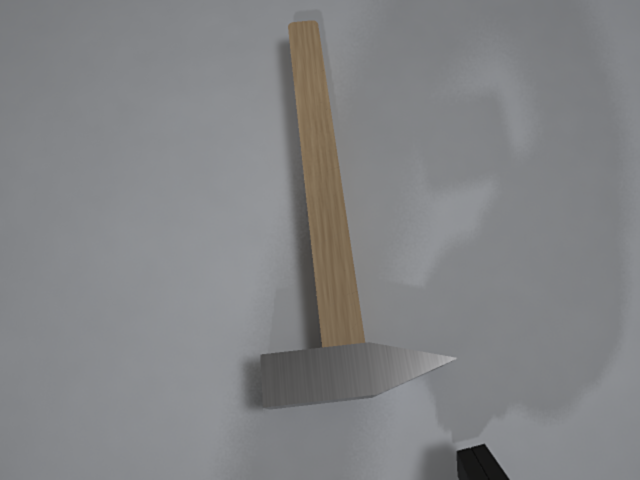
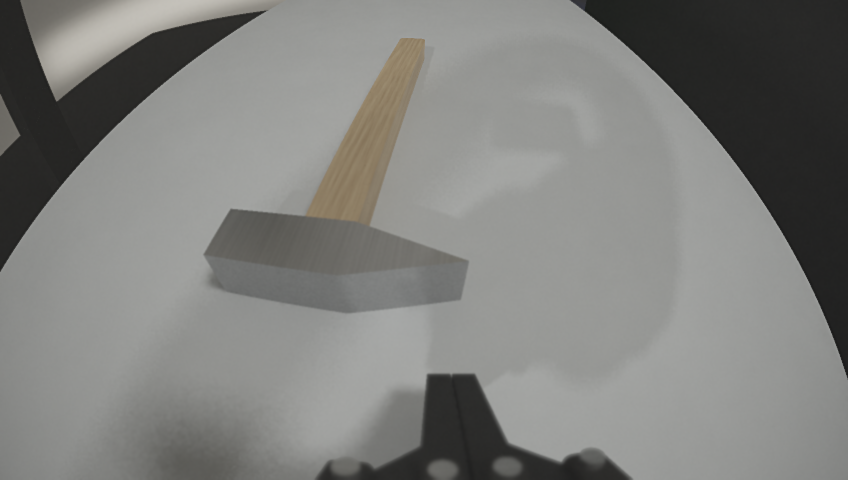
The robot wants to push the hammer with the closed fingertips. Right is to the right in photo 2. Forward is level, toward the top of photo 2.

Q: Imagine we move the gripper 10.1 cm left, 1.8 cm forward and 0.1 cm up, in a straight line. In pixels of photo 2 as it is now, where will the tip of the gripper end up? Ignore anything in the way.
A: (150, 315)

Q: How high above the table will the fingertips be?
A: 1.5 cm

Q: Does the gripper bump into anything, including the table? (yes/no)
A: no
